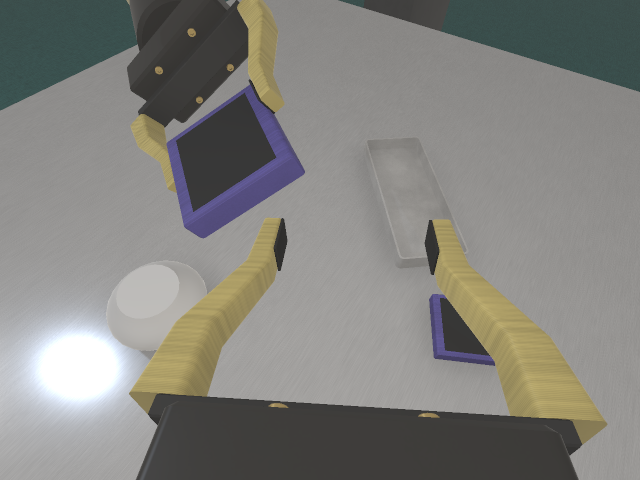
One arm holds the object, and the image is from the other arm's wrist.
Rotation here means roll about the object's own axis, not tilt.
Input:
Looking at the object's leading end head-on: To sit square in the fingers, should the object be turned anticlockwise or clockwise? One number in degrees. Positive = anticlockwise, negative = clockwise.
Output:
11.7
